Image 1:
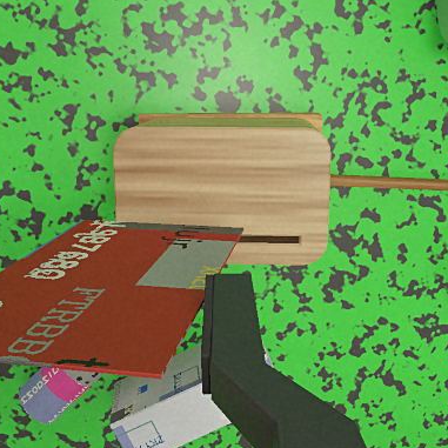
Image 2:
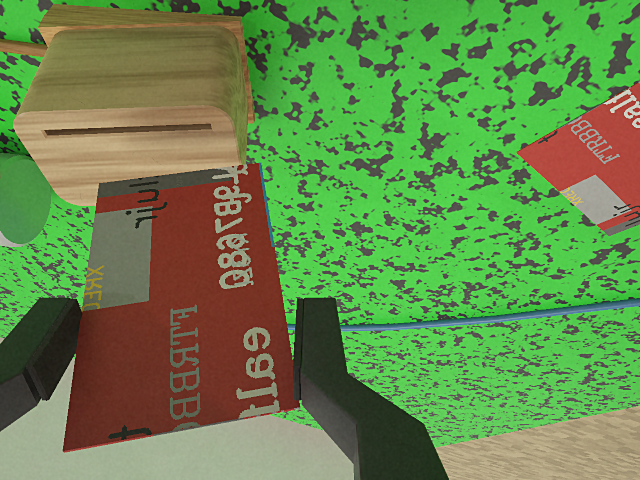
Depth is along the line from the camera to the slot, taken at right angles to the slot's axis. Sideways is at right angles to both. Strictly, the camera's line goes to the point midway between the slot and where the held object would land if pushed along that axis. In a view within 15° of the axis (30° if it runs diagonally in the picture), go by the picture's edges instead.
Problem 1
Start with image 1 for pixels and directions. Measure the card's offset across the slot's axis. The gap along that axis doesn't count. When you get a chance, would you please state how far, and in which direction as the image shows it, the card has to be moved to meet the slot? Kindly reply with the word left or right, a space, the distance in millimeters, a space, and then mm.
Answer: right 19.2 mm
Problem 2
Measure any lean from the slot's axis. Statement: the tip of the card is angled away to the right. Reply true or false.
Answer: true
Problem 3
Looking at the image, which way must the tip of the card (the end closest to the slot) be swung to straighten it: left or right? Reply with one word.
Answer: left
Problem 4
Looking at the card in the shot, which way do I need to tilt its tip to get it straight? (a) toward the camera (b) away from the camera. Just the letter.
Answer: b
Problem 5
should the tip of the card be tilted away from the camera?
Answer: yes
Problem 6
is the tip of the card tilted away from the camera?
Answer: no
